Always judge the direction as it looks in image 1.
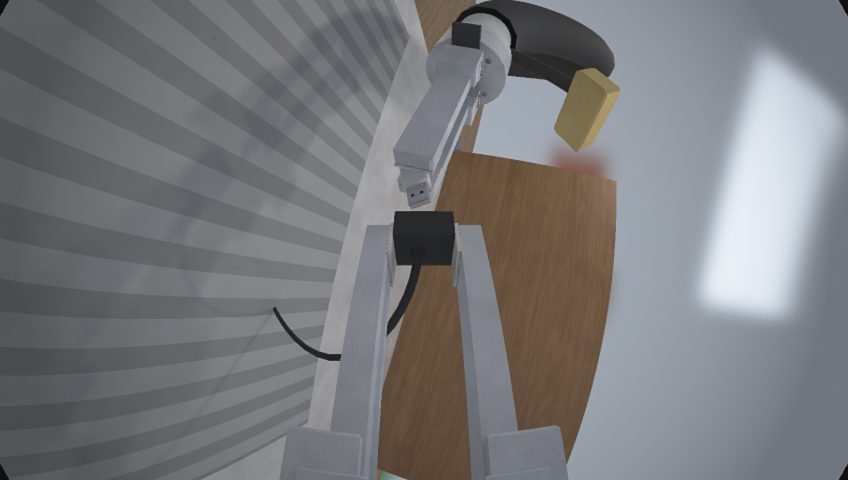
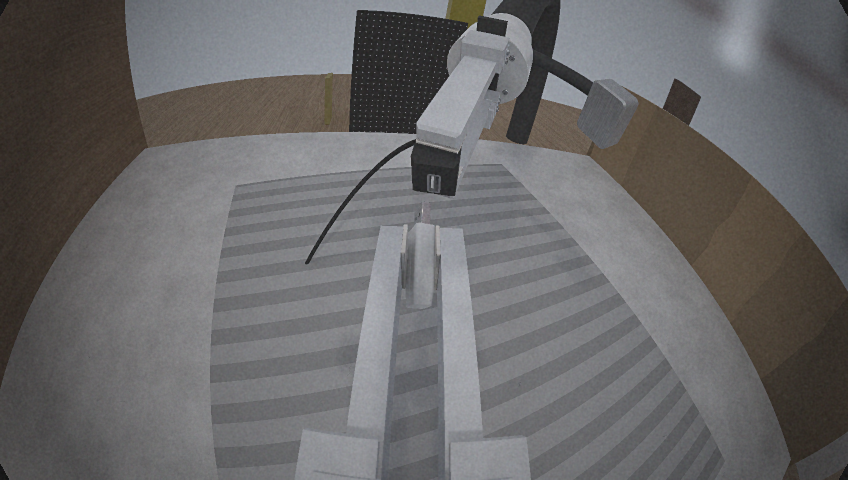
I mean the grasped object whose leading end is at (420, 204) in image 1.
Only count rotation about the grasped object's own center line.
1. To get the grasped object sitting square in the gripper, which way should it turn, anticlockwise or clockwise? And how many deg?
19 deg clockwise
